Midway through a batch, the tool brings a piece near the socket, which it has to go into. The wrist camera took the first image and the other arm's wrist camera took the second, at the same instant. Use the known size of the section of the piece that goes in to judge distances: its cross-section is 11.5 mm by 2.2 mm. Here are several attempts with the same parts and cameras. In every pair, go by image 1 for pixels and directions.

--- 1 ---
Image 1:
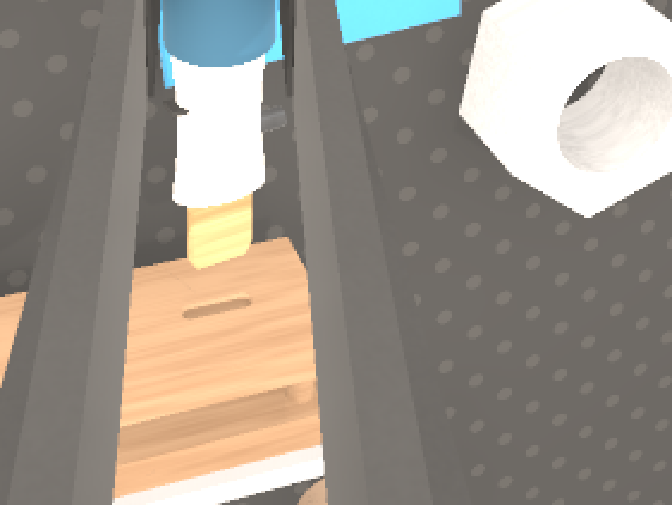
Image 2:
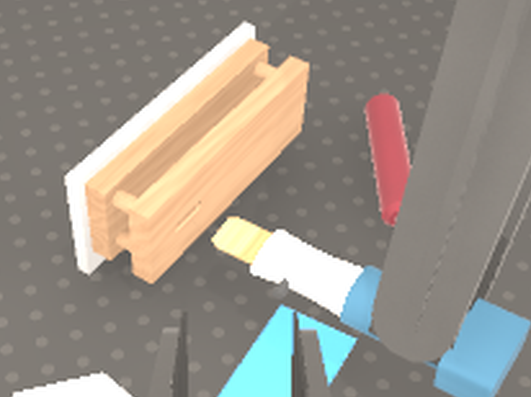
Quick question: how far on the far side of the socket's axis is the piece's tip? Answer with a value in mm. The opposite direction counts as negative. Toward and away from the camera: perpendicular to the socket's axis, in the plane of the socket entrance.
-1.7

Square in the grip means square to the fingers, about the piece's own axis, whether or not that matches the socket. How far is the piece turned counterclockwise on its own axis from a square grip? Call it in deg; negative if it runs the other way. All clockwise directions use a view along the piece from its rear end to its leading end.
24.9

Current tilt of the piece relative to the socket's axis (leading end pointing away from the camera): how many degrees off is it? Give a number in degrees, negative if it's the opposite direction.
2.6

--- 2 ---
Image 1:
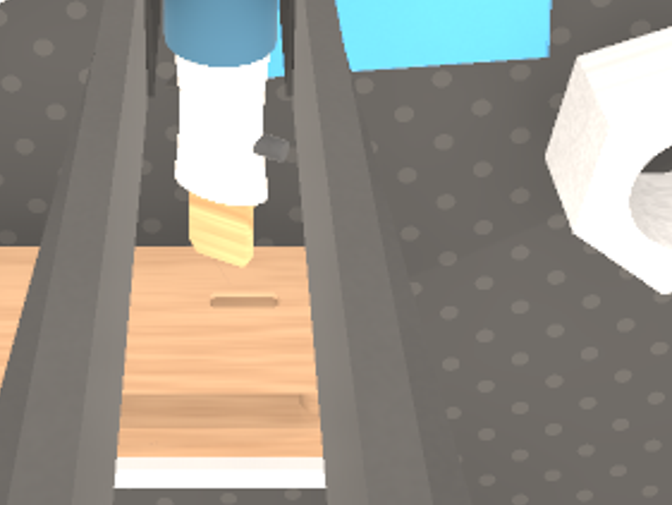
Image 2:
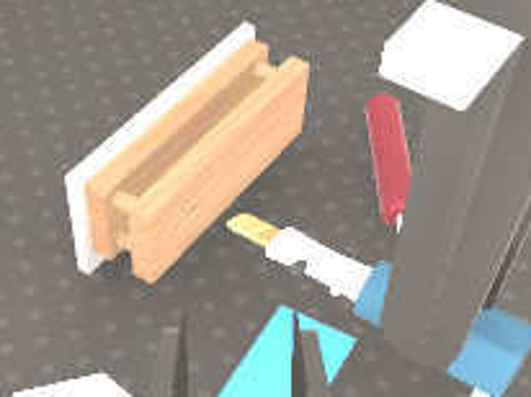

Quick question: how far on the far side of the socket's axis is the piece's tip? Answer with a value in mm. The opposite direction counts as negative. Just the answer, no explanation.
-3.8

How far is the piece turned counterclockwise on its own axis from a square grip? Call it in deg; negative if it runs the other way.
-25.5

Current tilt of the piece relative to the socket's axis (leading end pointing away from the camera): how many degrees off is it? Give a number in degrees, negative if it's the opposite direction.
0.5

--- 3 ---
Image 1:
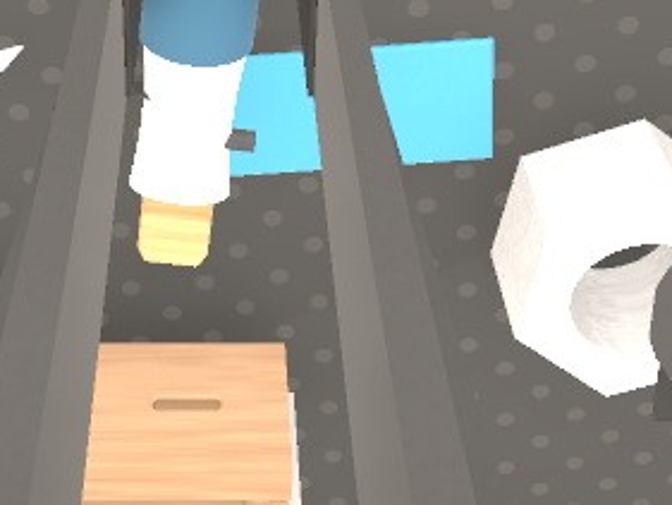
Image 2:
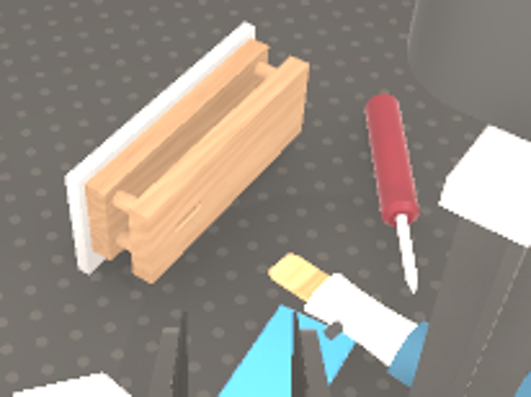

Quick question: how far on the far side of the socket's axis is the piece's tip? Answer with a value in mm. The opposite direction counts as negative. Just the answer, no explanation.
2.5

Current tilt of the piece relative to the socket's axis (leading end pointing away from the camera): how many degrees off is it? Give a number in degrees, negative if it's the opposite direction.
-0.5

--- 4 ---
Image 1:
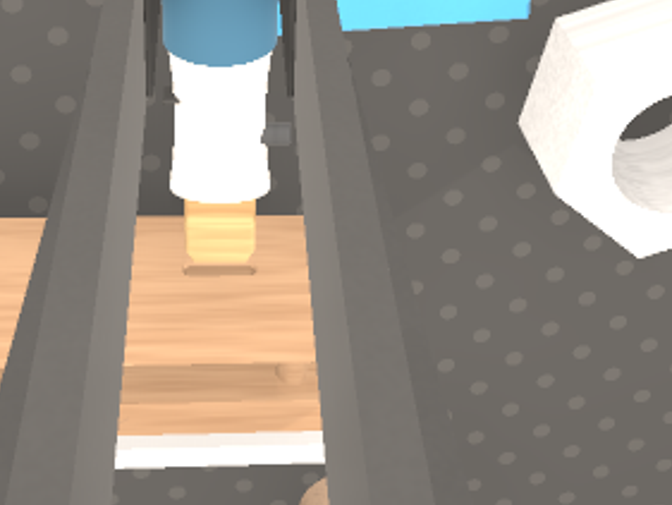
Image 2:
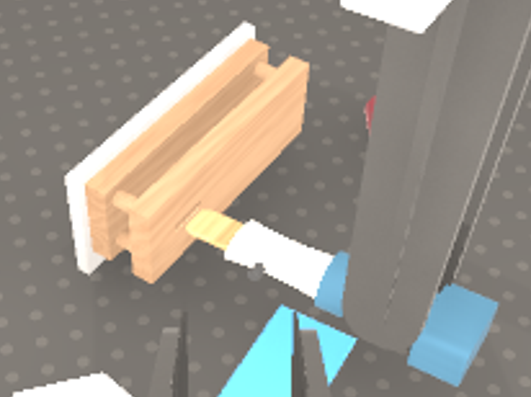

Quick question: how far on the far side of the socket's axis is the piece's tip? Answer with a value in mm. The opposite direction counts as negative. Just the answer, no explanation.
-0.1

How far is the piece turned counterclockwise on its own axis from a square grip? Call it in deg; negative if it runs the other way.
0.0

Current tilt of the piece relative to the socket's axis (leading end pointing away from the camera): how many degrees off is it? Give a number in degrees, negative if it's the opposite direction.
2.0

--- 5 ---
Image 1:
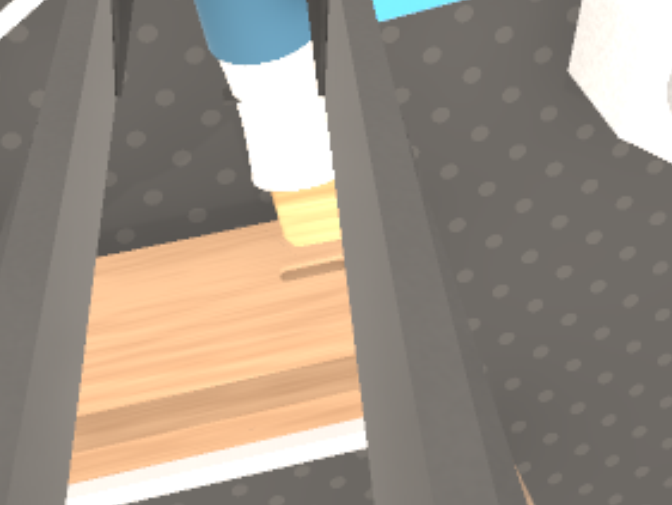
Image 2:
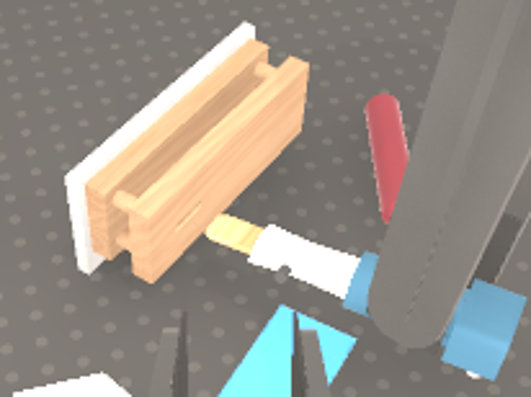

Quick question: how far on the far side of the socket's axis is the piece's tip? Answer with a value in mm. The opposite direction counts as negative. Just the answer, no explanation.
-2.7

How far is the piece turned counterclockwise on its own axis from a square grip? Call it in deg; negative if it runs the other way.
0.3

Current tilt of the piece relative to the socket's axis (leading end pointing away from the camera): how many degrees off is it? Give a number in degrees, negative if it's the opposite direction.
1.6
